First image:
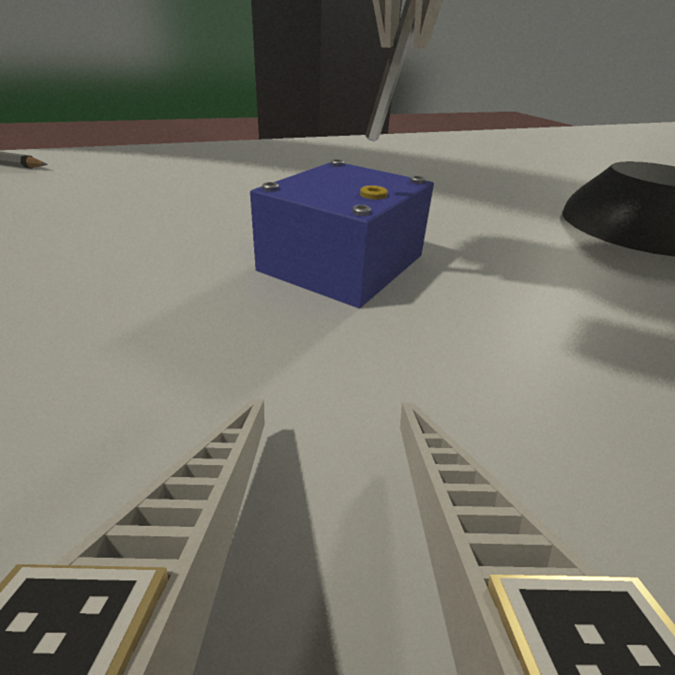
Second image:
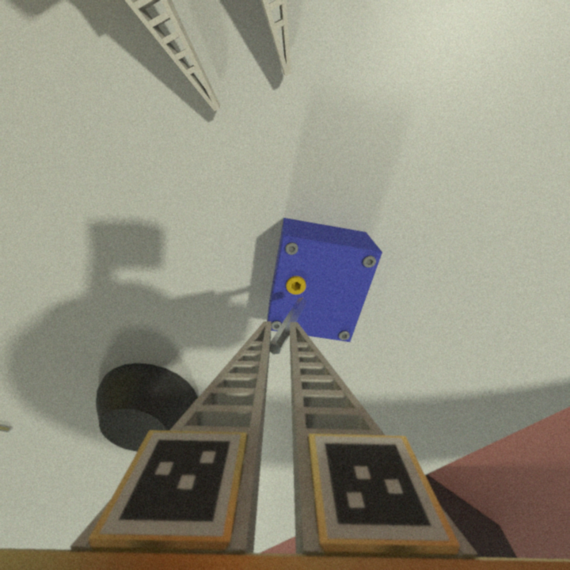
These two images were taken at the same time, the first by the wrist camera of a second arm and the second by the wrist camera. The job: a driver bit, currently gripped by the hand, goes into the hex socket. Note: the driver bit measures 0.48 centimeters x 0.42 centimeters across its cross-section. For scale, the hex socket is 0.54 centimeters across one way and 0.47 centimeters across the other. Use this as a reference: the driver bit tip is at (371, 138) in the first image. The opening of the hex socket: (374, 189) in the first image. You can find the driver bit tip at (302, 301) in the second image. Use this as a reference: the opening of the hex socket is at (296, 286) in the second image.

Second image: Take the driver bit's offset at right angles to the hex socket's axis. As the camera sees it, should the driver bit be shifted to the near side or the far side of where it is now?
the far side

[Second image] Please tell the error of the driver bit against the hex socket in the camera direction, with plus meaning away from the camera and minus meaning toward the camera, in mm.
-1.4 mm

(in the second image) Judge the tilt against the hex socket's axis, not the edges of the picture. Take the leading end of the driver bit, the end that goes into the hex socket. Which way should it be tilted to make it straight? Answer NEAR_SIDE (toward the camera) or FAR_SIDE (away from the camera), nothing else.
NEAR_SIDE

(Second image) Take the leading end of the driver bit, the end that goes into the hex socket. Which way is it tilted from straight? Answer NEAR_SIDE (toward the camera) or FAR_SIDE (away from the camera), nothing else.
FAR_SIDE

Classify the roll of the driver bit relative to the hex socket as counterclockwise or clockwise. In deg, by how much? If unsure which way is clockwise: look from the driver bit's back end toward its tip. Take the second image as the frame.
Unclear from this view: somewhere between 12° clockwise and 17° counterclockwise. A closer look or another angle would help.

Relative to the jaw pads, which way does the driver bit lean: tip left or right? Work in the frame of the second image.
Right
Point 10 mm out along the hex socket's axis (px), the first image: (376, 161)
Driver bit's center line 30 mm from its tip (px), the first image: (402, 40)
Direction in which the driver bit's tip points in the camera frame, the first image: [-0.25, 0.63, 0.74]
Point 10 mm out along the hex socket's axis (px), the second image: (296, 296)
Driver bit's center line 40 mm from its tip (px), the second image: (275, 347)
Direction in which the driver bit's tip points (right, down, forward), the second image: [0.29, -0.32, 0.90]
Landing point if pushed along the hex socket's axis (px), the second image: (300, 283)
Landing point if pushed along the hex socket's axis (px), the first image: (367, 189)
